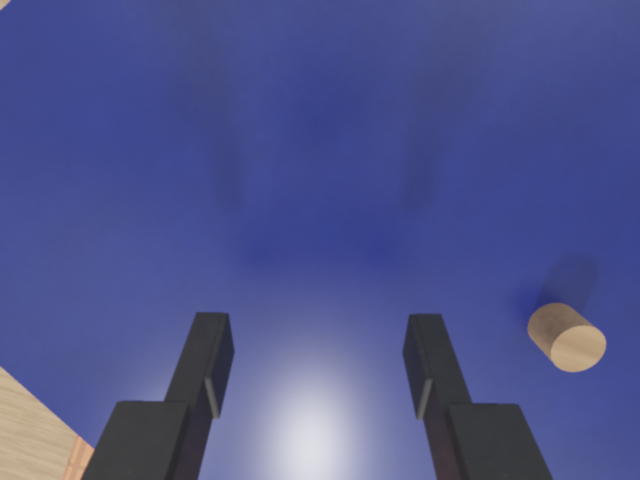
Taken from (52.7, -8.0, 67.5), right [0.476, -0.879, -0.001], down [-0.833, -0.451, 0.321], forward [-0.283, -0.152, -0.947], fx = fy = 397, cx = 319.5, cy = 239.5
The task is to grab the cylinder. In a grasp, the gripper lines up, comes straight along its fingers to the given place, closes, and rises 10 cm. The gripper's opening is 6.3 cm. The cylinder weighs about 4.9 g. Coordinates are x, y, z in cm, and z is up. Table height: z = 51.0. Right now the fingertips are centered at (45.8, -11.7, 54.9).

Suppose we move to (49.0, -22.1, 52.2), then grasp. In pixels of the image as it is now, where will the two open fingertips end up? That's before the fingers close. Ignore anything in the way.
(488, 340) and (630, 341)

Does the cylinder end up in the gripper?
Yes.

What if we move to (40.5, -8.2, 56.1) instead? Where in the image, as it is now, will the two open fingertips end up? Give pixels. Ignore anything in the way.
(74, 423) and (249, 425)

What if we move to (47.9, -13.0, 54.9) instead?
(289, 301) and (467, 302)

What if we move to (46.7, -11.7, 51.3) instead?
(258, 271) and (400, 272)

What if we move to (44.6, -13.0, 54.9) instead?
(251, 370) and (418, 371)
